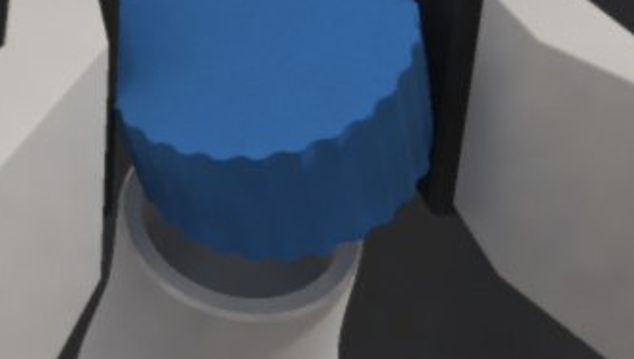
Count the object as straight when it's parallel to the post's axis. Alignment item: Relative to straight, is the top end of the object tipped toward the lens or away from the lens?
The top end is tipped 7° toward the lens.
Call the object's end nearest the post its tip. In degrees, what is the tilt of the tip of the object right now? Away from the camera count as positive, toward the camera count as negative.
+7°
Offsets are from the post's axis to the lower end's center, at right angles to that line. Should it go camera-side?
Yes.
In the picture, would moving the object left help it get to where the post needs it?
Yes
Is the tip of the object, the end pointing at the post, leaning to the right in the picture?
Yes
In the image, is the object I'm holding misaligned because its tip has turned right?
Yes
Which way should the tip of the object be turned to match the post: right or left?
Left
